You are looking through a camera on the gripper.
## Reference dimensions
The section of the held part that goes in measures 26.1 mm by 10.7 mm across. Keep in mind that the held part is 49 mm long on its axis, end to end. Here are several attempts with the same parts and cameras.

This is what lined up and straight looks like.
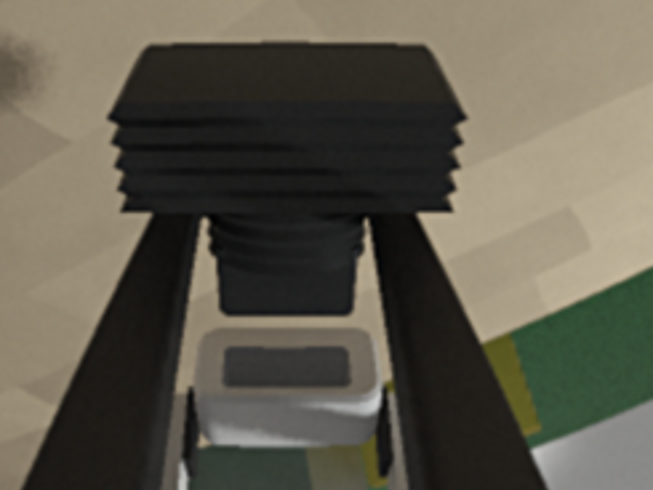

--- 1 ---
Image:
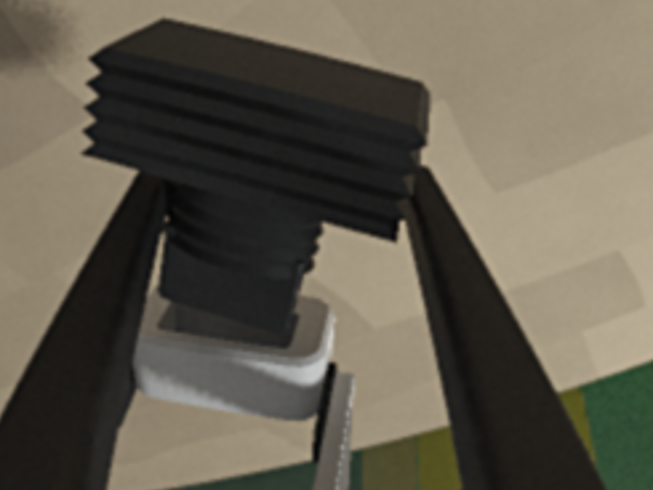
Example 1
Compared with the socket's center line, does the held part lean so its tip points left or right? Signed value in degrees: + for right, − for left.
-9.8
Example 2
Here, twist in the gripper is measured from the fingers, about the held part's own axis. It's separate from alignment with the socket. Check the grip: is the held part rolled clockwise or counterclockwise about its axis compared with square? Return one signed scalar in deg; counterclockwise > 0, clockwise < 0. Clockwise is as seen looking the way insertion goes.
-12.6
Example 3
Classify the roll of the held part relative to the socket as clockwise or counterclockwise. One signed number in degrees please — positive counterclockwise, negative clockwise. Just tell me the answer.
-1.4
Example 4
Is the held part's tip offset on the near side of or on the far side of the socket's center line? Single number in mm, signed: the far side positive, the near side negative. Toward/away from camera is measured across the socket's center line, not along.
-2.1

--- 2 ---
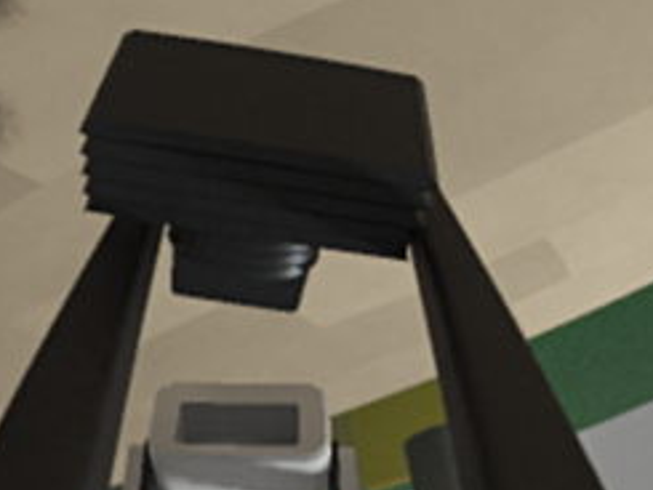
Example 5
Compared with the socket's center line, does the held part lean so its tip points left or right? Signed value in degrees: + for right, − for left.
-7.8
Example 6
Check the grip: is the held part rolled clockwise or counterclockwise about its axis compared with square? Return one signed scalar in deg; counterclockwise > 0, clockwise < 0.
-3.7
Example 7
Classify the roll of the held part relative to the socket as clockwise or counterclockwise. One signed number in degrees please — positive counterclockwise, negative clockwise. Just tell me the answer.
-2.8
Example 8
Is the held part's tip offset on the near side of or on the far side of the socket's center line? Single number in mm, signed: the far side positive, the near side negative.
11.0

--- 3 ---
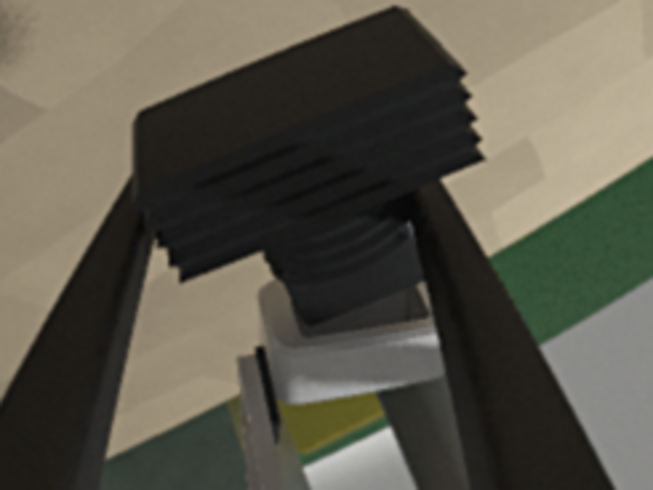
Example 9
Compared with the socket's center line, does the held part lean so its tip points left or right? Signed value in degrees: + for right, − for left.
19.2
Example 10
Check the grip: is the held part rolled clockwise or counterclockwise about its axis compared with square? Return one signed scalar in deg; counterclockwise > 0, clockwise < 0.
10.9
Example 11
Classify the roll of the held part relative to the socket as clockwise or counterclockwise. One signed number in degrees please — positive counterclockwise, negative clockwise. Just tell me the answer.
-1.7
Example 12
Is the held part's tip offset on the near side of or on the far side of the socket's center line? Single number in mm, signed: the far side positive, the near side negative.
0.5
